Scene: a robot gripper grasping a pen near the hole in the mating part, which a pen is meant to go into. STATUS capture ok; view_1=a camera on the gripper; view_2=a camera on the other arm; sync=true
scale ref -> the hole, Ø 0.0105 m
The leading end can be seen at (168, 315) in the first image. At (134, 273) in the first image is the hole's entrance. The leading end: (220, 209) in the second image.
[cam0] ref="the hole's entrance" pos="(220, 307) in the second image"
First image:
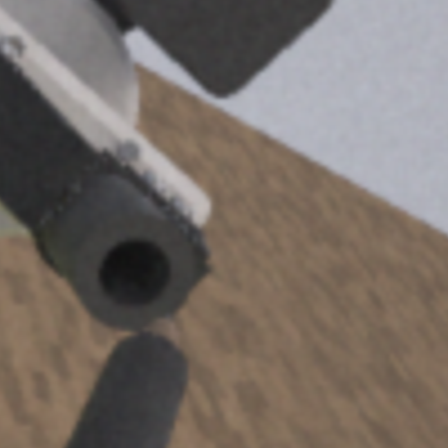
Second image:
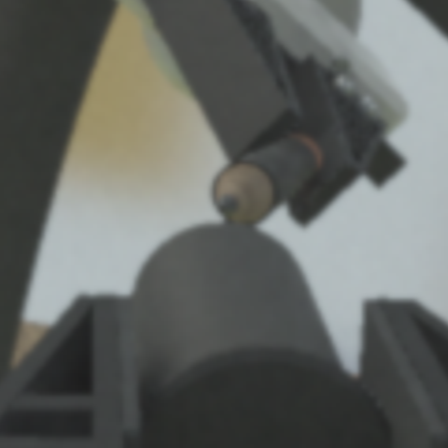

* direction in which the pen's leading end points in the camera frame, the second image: [-0.25, -0.07, -0.97]
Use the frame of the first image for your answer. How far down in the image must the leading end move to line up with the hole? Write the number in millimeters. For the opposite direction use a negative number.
+2.1
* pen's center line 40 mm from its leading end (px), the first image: (123, 432)
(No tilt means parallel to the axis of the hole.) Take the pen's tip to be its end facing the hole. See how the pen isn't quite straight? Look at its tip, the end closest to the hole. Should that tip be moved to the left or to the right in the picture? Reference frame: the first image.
Left
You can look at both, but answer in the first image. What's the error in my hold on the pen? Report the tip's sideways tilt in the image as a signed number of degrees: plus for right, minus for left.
21°
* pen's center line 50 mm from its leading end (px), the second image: (268, 177)
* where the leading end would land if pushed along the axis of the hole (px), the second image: (248, 304)
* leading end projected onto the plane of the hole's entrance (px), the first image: (122, 259)
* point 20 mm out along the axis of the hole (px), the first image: (169, 315)
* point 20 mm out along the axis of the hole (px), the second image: (202, 231)
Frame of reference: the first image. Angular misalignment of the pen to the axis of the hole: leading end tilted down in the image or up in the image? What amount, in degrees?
0°
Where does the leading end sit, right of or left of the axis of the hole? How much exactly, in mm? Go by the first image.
left, 1.9 mm
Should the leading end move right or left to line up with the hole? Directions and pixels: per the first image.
right
